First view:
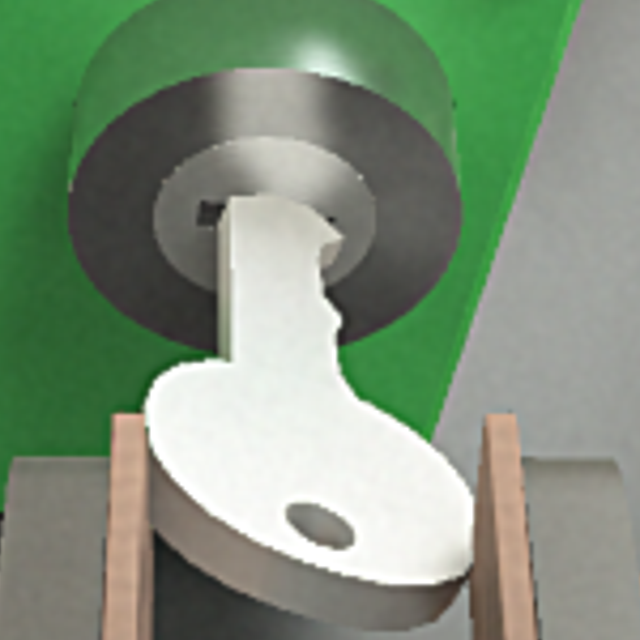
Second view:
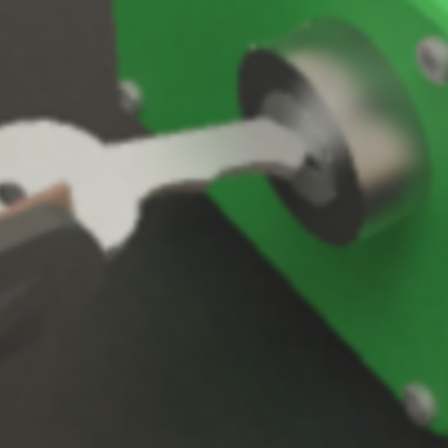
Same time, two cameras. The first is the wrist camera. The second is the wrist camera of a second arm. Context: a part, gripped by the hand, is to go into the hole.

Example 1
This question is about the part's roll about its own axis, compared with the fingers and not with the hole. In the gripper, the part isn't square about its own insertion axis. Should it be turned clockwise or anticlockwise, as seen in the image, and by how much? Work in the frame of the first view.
anticlockwise, 21.7°
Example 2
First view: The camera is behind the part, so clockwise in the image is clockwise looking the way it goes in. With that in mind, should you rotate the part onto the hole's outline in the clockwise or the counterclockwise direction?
Rotate it in the counterclockwise direction.
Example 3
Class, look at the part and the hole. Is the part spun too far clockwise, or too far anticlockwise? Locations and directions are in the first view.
clockwise
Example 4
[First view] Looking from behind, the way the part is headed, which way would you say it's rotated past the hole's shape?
Clockwise.
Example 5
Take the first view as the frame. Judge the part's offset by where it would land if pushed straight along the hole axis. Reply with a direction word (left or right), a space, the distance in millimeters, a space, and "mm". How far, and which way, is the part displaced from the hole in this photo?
right 1.4 mm
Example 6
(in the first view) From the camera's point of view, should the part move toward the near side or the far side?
Toward the far side.
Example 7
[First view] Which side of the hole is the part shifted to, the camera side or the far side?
The camera side, 1.2 mm.
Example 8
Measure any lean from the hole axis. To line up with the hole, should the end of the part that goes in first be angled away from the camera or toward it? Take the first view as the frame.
toward
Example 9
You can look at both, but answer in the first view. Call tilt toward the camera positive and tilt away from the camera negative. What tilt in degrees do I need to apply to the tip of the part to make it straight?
+17.7°
